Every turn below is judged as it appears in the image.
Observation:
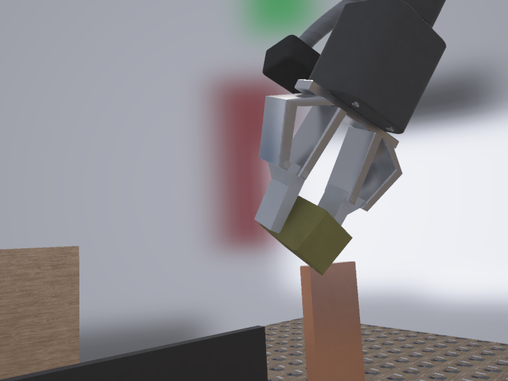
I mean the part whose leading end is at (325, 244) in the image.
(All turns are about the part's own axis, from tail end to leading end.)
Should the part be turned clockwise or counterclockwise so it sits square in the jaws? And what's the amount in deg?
Counterclockwise, 16.0°
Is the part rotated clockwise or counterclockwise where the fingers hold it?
Clockwise
